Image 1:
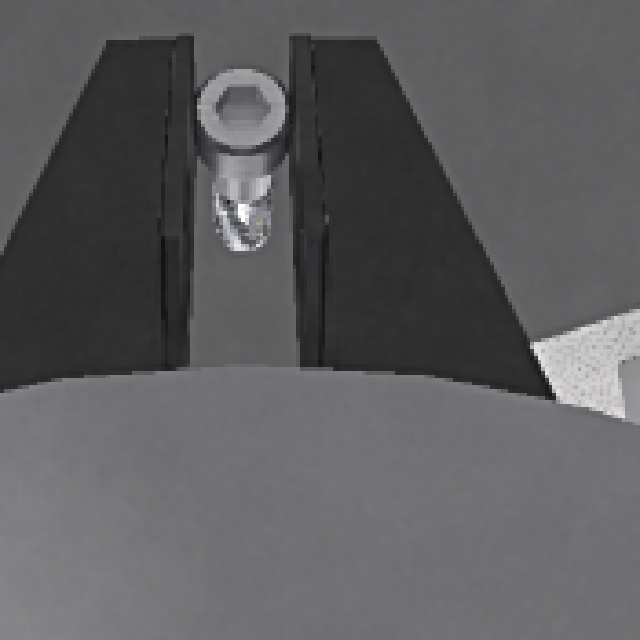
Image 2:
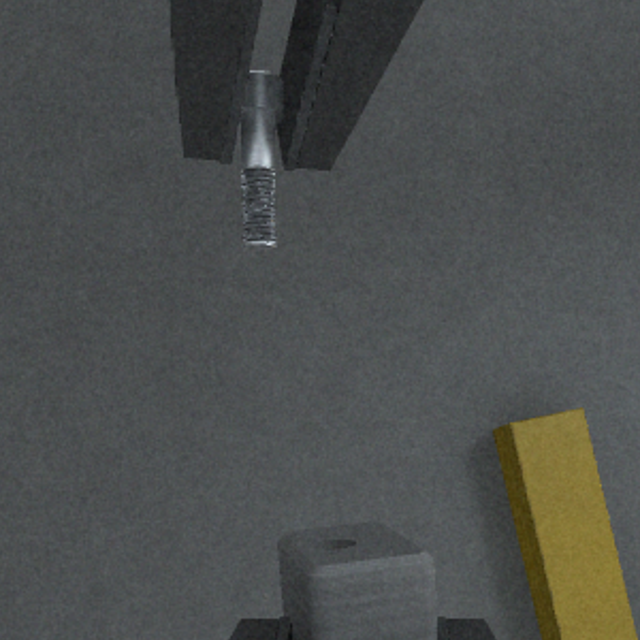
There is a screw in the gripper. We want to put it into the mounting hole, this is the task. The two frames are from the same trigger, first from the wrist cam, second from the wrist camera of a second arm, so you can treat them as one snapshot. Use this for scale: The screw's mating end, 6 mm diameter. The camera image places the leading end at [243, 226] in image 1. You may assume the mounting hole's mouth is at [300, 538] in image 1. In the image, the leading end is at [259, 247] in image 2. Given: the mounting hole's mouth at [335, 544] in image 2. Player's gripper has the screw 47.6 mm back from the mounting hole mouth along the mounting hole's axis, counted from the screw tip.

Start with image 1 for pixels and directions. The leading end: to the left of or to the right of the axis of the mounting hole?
left
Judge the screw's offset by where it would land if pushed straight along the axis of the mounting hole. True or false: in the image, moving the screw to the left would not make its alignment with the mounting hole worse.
False
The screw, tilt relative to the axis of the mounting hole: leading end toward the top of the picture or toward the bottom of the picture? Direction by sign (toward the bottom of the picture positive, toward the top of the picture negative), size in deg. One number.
6
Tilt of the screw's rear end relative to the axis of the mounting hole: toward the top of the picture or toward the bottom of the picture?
up
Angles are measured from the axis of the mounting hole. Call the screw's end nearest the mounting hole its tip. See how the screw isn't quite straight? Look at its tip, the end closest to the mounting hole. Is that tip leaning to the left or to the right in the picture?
Left
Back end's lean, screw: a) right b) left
a
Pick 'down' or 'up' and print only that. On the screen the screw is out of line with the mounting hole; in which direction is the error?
up
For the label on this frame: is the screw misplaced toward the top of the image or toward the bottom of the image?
Top
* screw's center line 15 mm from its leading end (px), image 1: [242, 167]
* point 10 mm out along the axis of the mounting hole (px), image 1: [295, 529]
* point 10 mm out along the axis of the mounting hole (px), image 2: [330, 482]
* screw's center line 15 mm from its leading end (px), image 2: [258, 158]
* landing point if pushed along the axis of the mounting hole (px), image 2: [281, 516]
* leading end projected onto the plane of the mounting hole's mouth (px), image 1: [278, 327]
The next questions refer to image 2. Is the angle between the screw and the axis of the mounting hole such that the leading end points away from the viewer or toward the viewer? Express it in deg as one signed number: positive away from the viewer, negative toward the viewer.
-7
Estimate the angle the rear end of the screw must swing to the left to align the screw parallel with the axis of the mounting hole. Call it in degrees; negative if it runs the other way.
4
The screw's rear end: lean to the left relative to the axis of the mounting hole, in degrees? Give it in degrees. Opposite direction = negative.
-4
